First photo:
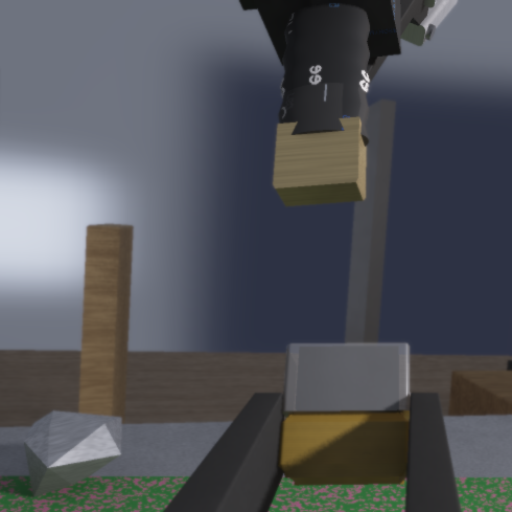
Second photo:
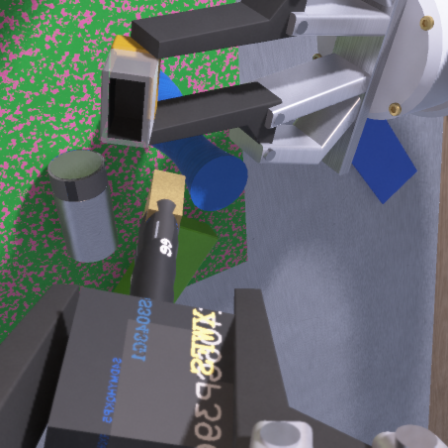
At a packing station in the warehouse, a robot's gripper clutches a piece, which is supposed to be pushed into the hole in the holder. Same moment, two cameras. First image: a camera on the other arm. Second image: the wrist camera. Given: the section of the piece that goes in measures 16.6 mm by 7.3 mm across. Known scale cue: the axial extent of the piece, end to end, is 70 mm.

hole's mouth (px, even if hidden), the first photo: x=351, y=354
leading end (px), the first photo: x=319, y=194
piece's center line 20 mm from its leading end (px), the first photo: x=323, y=110
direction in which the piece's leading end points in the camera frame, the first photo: [0.02, 0.92, -0.39]
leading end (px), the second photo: x=163, y=197
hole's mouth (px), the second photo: x=125, y=110
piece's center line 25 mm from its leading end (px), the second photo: x=153, y=273
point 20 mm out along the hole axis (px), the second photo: x=113, y=152
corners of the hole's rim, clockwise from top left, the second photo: x=109, y=77, x=145, y=82, x=141, y=141, x=107, y=137
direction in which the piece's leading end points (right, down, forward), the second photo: [0.00, -0.61, 0.79]
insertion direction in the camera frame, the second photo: [0.02, -0.60, 0.80]
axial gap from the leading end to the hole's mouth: 28.0 mm
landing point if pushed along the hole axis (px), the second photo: x=173, y=135
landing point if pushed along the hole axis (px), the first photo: x=311, y=330

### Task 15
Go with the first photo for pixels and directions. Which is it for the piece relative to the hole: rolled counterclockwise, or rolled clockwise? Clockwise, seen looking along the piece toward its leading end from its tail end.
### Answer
clockwise

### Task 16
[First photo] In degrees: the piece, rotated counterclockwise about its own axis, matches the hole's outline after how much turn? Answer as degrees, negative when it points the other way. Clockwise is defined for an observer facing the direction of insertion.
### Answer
7

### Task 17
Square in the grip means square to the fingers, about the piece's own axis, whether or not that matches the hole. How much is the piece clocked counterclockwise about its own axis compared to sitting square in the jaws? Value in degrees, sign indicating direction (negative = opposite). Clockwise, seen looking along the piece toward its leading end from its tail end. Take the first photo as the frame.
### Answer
-15

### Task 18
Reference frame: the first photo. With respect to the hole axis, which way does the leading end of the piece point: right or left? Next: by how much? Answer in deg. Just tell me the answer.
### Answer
1° right

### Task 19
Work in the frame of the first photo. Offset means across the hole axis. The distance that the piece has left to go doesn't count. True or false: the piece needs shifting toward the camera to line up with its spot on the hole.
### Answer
False

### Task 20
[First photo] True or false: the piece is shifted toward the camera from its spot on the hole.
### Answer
True

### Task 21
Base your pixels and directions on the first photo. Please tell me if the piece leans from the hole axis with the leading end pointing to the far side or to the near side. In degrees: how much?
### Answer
1° to the far side

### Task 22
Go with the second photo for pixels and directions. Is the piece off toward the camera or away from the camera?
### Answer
away from the camera
